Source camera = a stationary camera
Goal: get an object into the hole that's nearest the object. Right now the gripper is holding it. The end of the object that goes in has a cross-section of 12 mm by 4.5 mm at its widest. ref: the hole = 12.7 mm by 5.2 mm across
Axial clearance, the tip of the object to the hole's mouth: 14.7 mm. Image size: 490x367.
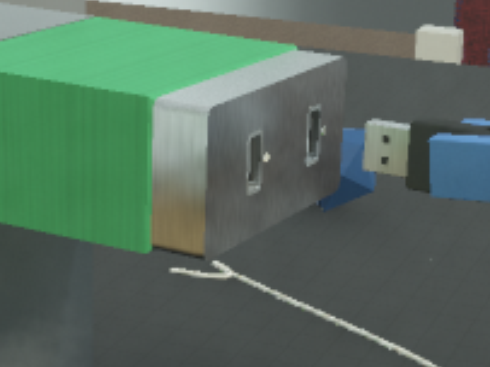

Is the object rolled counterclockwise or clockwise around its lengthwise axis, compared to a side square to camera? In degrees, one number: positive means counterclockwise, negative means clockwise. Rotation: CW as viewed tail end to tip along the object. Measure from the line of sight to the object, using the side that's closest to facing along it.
15.8
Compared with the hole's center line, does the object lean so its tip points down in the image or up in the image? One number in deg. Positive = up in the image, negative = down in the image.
0.0
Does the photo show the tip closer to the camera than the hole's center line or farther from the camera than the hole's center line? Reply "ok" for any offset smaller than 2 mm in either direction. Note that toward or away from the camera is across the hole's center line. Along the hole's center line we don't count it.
ok
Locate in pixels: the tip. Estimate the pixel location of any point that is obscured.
(367, 144)
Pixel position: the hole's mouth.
(313, 135)
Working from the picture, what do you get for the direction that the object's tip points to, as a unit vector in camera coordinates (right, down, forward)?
[-0.89, -0.20, 0.42]
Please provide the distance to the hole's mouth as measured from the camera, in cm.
39.2 cm
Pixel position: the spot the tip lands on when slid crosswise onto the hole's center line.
(367, 144)
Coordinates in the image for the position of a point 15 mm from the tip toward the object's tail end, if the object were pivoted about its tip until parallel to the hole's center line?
(424, 154)
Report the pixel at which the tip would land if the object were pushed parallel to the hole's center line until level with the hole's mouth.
(313, 135)
